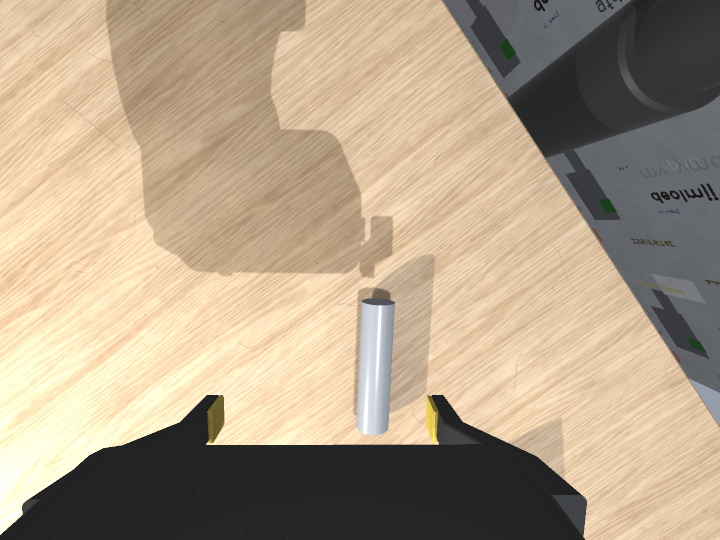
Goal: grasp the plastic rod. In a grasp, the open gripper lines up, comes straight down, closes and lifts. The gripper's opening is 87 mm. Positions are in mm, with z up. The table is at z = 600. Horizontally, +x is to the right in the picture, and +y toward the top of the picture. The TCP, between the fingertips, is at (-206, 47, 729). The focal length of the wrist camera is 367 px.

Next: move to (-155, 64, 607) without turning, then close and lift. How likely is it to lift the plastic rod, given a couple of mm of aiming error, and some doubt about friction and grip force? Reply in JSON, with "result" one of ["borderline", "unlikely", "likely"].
{"result": "likely"}

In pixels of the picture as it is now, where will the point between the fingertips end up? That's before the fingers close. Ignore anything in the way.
(402, 306)

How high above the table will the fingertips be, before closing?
7 mm

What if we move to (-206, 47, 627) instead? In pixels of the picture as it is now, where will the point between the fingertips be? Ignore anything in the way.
(335, 336)

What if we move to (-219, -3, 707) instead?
(304, 480)

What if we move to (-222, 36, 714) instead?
(294, 416)

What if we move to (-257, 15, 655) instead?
(253, 400)
